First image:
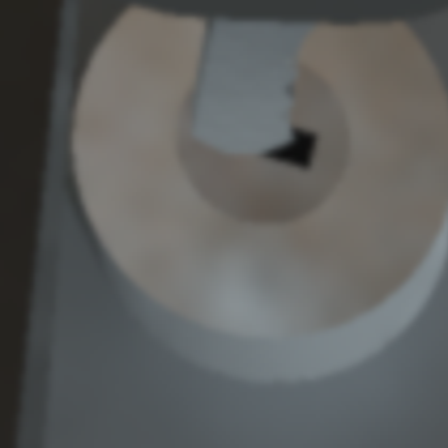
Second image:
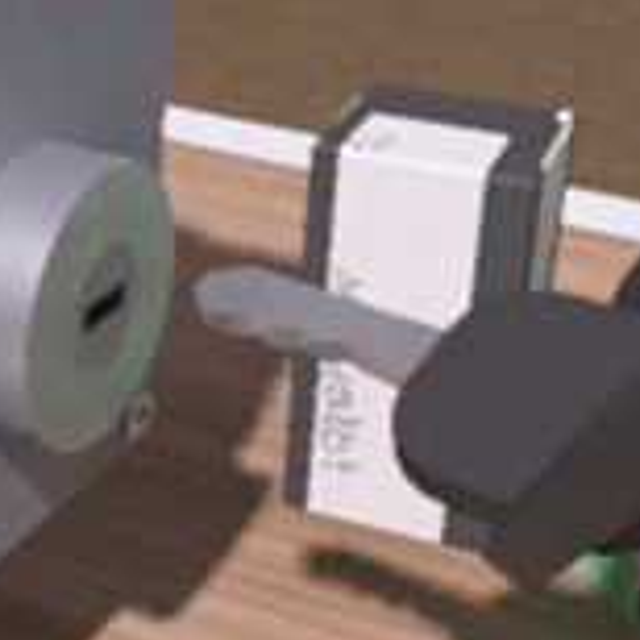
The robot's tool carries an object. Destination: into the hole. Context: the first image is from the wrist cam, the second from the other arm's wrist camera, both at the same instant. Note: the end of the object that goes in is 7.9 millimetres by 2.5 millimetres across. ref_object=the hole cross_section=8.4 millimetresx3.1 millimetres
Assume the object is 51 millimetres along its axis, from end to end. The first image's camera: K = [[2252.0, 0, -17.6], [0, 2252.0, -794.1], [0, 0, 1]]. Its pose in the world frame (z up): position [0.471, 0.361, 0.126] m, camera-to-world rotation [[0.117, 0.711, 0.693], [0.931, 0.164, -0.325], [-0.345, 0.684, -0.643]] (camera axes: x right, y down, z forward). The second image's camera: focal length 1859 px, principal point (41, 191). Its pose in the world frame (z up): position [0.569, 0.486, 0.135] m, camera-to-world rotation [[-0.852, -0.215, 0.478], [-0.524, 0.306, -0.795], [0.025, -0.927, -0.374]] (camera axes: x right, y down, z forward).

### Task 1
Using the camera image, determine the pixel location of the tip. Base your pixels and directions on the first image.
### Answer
(241, 136)
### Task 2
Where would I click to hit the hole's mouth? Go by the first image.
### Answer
(262, 136)
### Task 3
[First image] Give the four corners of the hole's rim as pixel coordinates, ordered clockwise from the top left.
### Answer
(217, 103), (318, 134), (309, 170), (206, 139)
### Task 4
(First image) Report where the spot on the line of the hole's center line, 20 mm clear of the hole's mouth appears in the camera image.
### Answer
(254, 22)
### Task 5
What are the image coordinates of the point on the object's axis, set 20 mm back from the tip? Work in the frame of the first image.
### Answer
(266, 25)
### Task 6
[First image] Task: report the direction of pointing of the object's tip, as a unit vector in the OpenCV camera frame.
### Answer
[0.00, 0.69, 0.73]
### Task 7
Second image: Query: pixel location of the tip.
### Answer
(203, 289)
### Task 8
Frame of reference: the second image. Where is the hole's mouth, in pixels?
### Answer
(104, 307)
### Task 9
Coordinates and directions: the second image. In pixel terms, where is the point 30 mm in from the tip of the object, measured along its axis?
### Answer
(482, 385)
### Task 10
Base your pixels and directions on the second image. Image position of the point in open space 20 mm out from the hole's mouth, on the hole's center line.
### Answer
(283, 358)
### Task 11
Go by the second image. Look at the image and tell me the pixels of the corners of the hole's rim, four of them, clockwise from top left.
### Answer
(83, 308), (125, 279), (123, 306), (82, 336)
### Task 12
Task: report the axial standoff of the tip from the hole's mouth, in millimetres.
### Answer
11.1 mm
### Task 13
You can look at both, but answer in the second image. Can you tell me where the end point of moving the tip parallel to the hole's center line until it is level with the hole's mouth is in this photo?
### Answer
(105, 263)
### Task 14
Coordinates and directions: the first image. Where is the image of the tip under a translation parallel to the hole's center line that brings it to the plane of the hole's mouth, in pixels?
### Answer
(246, 196)
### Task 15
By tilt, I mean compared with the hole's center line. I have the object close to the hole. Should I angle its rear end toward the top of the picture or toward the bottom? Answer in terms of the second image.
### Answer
Top
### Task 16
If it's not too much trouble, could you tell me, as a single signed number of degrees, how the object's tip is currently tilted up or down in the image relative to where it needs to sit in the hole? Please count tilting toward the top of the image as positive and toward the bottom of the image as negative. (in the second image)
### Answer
+3.5°
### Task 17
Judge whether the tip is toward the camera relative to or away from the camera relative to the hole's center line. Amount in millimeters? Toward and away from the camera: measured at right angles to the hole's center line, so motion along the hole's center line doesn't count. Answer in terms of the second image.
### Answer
Toward, 2.4 mm
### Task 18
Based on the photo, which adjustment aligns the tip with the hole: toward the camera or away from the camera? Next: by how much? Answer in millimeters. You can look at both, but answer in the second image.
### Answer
Away, 2.4 mm
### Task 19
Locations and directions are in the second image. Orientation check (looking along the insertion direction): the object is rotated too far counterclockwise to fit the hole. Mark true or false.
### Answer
True
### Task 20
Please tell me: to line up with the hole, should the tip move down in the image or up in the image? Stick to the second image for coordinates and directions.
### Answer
Down
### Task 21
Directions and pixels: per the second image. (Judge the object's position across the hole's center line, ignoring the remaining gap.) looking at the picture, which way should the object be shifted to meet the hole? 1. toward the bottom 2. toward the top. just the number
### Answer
1
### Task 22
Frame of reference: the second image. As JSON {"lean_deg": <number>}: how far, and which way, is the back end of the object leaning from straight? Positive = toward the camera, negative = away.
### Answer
{"lean_deg": 6.5}
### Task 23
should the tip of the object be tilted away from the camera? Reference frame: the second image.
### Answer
no
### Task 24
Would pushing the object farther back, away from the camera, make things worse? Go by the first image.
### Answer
No
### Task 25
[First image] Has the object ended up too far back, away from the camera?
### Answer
No
